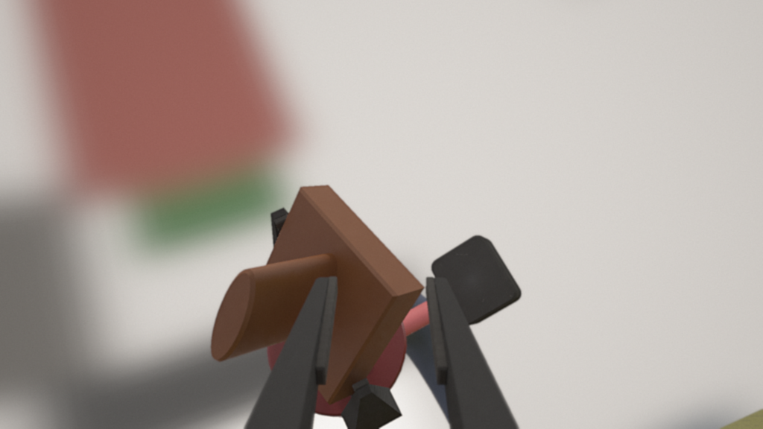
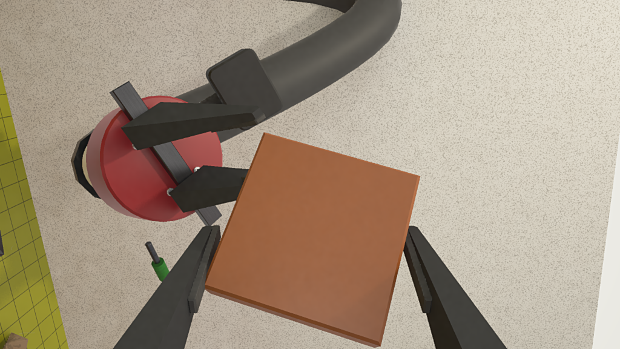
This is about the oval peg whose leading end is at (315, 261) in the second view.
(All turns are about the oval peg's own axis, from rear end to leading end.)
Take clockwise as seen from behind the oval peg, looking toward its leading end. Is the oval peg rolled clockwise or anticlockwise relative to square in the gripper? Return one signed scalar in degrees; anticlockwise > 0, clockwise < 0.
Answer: -17.4

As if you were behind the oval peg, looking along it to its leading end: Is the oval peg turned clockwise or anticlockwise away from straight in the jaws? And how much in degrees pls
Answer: Clockwise, 17.4 degrees

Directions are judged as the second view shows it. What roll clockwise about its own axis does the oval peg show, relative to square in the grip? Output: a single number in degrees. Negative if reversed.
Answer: 17.4

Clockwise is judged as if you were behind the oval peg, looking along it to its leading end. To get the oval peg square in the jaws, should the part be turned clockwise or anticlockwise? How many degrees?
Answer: Anticlockwise, 17.4 degrees
